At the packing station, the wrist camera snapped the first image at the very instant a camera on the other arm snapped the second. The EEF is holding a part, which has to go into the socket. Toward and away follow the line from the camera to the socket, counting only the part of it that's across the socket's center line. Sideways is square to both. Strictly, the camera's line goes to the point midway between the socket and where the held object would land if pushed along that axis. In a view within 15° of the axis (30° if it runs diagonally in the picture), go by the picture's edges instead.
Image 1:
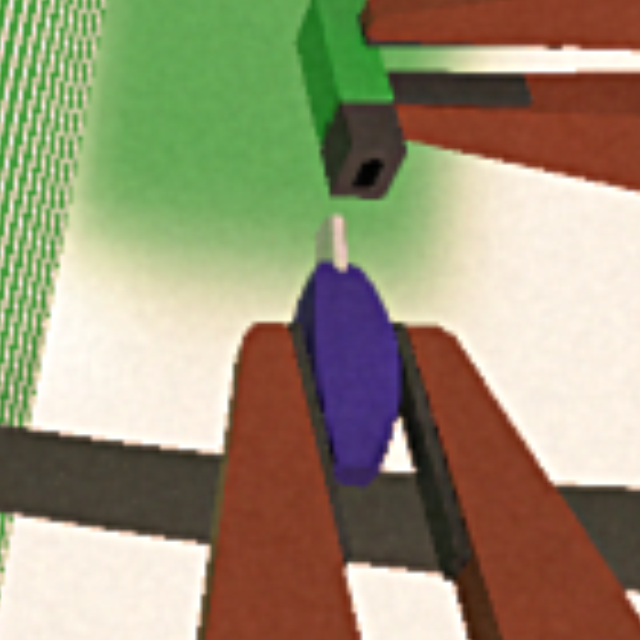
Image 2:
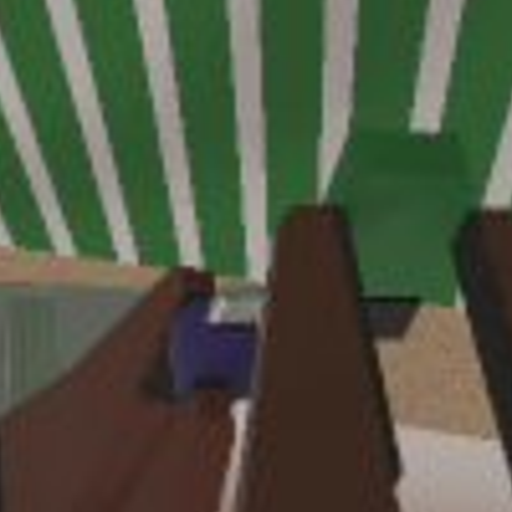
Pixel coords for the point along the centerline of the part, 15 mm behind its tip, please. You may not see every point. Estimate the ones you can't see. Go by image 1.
[341, 361]
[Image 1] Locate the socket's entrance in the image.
[368, 174]
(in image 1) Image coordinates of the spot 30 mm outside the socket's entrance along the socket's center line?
[431, 429]
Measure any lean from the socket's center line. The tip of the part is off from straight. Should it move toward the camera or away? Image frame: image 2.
away
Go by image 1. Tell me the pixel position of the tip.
[328, 227]
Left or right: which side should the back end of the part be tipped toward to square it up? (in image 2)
Right
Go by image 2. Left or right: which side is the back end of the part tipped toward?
Left
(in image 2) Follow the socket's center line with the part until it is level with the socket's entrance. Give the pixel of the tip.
[262, 229]
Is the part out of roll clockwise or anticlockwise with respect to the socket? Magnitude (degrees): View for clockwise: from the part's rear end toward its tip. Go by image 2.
5.5 degrees clockwise
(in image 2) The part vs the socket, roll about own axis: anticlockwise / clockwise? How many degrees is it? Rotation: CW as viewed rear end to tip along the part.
5.5 degrees clockwise
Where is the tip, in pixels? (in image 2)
[241, 292]
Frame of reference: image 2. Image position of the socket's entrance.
[347, 307]
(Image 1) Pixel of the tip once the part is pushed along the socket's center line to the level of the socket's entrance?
[308, 137]
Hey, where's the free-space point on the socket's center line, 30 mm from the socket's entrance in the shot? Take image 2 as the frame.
[284, 453]
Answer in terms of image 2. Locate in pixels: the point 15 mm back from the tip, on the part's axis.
[215, 350]
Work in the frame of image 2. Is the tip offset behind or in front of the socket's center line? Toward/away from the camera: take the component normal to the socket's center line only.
Behind
